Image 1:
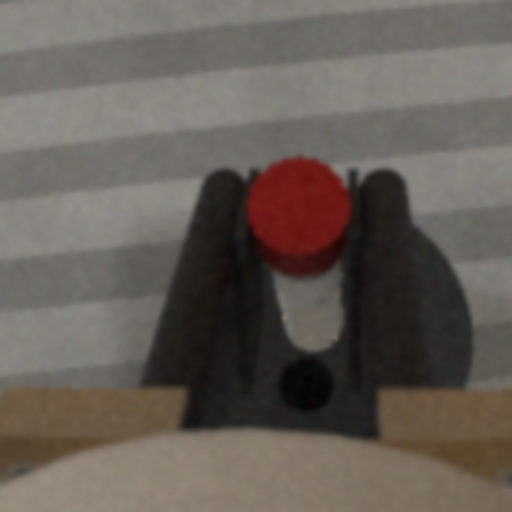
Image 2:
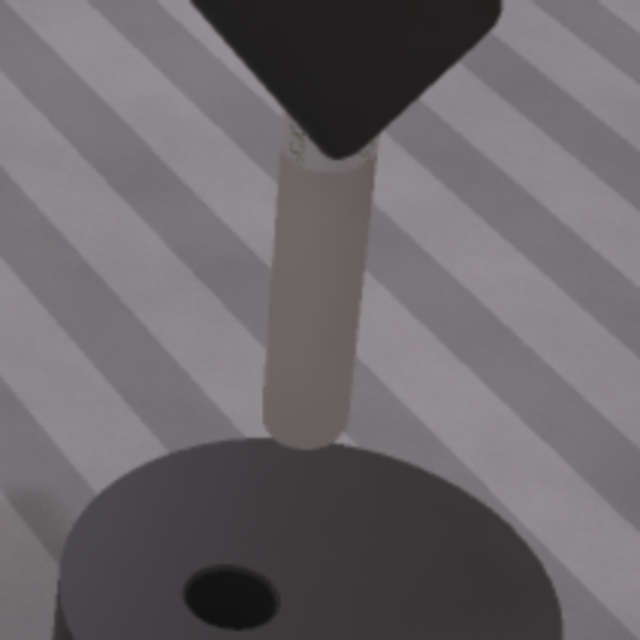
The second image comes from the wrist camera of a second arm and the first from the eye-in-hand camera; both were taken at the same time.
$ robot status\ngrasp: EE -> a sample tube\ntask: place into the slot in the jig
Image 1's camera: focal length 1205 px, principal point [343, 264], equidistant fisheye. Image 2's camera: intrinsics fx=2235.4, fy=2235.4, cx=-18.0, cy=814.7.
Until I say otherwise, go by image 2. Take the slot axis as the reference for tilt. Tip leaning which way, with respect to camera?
Away from the camera.
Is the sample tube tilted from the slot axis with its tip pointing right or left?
right
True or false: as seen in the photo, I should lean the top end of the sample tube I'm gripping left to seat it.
False
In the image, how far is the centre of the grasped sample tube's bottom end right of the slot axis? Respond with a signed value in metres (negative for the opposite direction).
0.005
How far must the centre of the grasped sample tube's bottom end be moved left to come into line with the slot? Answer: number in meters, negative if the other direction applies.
0.005
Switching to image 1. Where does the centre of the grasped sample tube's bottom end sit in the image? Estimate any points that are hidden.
[313, 324]
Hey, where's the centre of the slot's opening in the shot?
[306, 384]
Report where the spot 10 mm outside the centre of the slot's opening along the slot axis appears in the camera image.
[305, 371]
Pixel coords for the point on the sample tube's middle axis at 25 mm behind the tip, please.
[309, 293]
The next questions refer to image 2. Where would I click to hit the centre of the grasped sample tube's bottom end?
[304, 424]
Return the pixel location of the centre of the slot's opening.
[231, 597]
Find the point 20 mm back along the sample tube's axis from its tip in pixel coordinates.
[317, 276]
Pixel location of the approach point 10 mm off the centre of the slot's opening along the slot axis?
[242, 533]
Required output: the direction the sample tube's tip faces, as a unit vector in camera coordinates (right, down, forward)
[0.04, 0.65, 0.75]
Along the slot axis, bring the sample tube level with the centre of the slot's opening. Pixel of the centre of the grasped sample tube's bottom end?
[269, 600]
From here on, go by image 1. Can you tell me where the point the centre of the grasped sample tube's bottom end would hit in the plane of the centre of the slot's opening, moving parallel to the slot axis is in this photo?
[316, 363]
